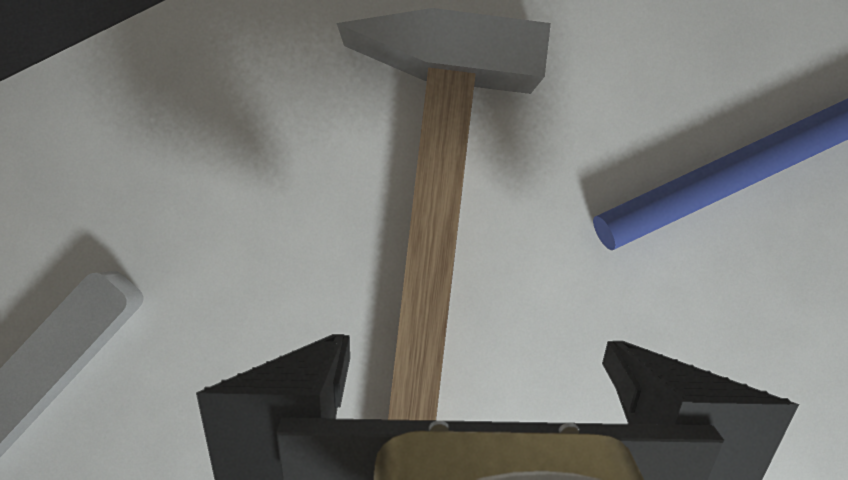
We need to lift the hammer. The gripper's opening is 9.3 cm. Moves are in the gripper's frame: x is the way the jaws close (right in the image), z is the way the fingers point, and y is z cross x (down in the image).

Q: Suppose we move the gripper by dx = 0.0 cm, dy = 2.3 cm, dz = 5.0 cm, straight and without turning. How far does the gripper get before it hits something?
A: About 5.0 cm

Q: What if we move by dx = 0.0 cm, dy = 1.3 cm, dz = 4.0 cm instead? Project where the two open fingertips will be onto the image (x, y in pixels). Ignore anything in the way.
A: [362, 313] and [566, 318]

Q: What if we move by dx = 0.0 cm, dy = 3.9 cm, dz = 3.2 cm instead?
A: [361, 372] and [562, 376]

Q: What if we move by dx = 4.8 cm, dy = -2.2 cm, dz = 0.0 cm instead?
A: [488, 297] and [751, 304]

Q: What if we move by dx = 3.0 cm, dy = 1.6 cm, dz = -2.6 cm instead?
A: [434, 436] and [712, 441]
